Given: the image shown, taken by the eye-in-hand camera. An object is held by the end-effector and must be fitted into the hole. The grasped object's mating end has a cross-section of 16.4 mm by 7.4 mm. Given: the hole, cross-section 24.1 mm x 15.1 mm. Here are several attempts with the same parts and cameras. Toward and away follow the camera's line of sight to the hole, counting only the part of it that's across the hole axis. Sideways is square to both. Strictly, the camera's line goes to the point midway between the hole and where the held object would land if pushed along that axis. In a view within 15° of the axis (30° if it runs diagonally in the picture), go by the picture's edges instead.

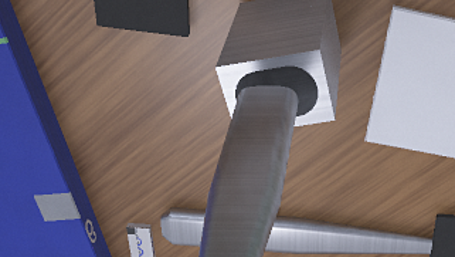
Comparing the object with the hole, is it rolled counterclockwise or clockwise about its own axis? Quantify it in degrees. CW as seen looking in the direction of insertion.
9.7° clockwise
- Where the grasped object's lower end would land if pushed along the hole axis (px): (273, 80)

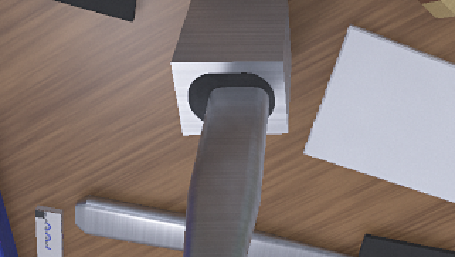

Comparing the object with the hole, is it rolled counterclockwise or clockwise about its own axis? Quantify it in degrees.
0.0°
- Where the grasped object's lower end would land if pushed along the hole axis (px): (240, 92)

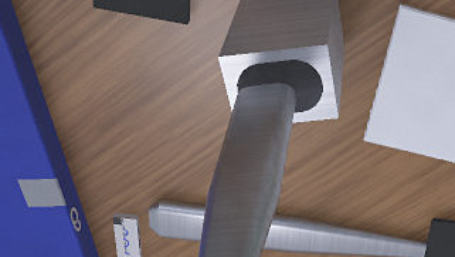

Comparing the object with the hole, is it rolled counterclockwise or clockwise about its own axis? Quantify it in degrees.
0.0°
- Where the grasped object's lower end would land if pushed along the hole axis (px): (269, 86)

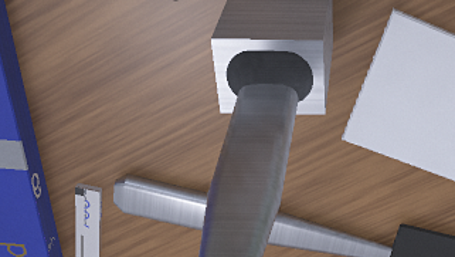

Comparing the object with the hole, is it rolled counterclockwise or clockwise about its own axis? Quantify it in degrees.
0.0°
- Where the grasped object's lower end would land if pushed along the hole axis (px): (271, 85)

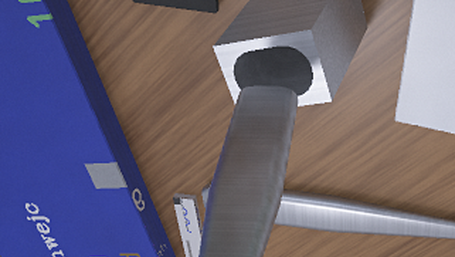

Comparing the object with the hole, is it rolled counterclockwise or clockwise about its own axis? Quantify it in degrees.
14.7° clockwise
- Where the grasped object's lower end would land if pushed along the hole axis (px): (281, 74)

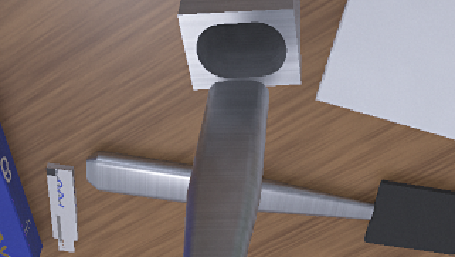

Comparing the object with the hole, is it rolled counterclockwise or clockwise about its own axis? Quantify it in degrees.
2.1° clockwise
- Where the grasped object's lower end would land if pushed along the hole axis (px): (240, 81)
